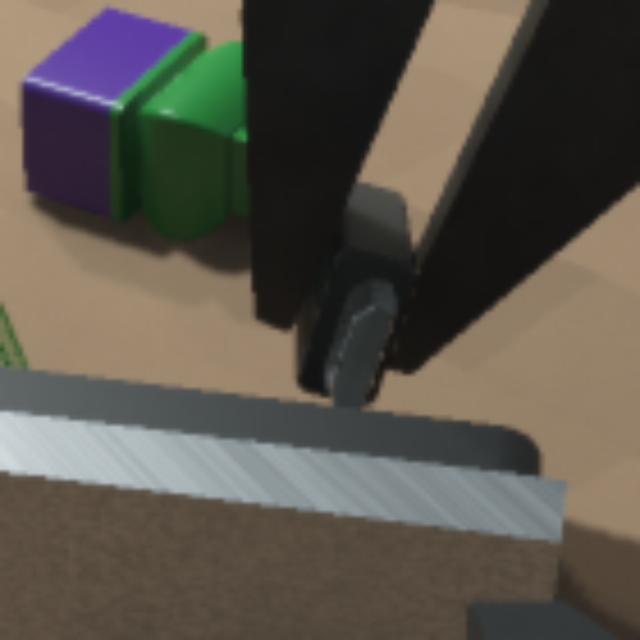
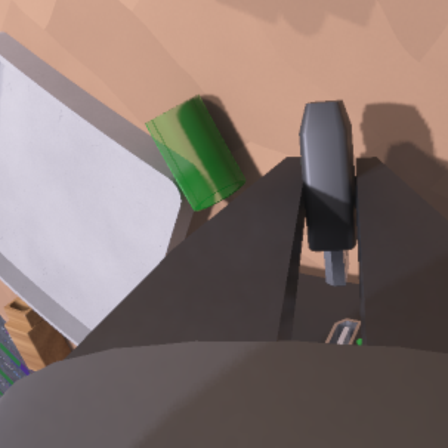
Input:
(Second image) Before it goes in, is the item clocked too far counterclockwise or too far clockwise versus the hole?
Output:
counterclockwise
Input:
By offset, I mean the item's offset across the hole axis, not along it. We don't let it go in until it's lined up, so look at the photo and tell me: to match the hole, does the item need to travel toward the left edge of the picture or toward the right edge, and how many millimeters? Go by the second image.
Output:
Toward the right edge, 1 mm
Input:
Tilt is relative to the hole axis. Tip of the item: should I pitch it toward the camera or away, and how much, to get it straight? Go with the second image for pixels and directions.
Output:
Away, 16°
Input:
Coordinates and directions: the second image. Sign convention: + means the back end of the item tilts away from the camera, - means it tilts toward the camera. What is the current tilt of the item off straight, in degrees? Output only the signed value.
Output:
+16
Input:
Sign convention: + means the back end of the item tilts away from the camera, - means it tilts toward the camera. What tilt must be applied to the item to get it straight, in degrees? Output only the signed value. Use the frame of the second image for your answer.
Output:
-16
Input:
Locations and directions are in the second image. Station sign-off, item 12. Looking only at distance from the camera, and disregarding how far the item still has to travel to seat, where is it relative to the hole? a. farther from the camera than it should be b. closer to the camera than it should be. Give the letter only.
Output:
b
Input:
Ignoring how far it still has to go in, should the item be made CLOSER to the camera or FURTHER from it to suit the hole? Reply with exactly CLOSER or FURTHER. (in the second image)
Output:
FURTHER
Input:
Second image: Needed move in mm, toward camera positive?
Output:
-2 mm
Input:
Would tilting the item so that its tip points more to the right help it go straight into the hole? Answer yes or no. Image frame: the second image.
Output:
no
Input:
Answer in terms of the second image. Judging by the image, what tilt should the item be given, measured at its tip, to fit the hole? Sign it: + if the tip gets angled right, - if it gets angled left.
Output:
-4°
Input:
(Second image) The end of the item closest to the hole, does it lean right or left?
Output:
It leans right.
